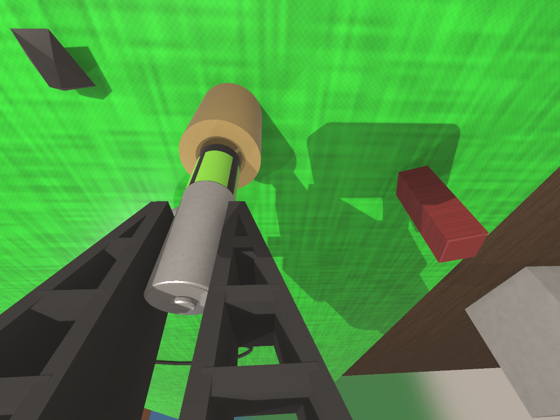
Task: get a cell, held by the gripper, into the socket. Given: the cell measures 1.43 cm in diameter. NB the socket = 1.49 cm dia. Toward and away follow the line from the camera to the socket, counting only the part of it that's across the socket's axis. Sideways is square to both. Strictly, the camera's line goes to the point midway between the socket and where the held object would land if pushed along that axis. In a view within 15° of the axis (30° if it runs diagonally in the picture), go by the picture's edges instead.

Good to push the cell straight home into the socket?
Yes. It's lined up and straight, so push it straight in.
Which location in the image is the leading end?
(220, 162)
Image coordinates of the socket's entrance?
(220, 159)
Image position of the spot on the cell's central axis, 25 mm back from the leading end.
(207, 212)
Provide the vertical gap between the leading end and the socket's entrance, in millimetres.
2
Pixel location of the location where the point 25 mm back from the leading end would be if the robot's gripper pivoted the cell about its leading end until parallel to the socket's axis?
(207, 212)
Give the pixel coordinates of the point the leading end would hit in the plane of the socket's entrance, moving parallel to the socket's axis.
(221, 159)
